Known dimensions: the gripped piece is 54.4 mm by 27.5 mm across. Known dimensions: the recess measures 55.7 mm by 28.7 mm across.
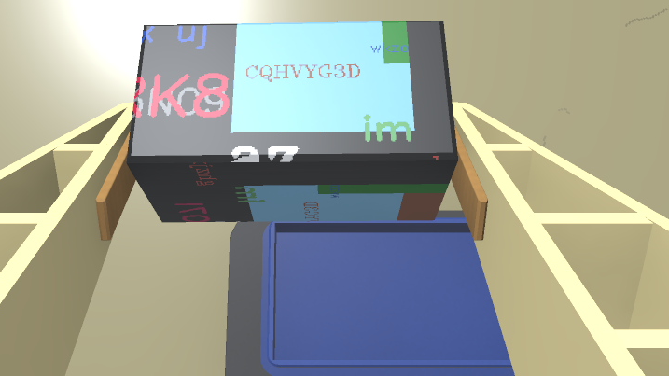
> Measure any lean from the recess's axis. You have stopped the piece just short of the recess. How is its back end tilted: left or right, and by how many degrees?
Left, 1.6°
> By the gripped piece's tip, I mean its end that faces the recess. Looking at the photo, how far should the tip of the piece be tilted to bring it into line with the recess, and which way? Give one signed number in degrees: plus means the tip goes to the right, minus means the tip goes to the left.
-1.6°
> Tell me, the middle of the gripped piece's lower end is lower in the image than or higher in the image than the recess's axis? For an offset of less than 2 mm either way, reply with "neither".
Higher
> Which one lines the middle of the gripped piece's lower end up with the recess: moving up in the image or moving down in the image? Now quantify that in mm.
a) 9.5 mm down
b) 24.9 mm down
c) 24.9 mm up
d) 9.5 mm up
b
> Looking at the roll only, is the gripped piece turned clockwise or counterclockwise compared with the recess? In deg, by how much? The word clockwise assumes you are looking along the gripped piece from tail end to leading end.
0.0°
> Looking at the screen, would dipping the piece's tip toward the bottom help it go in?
No
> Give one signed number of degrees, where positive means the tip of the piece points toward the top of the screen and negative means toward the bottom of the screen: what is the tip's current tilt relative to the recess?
-7.3
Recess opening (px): (403, 289)
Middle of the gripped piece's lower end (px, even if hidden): (298, 160)
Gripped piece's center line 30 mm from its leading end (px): (292, 90)
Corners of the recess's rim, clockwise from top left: (274, 223), (525, 223), (540, 359), (272, 359)
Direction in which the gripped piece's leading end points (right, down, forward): [0.03, 0.47, 0.88]
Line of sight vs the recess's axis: 10.0°
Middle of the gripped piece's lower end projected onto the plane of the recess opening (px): (298, 177)
